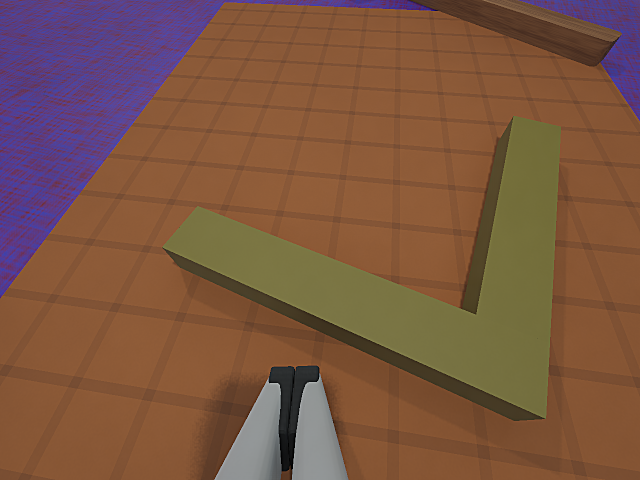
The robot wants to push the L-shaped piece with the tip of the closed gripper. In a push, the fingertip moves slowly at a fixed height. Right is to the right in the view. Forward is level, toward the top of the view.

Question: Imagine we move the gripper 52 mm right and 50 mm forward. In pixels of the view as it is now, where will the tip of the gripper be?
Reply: (420, 255)

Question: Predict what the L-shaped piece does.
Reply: It slides along with almost no turn.

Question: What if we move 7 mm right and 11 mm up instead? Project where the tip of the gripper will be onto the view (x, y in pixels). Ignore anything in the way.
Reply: (315, 377)
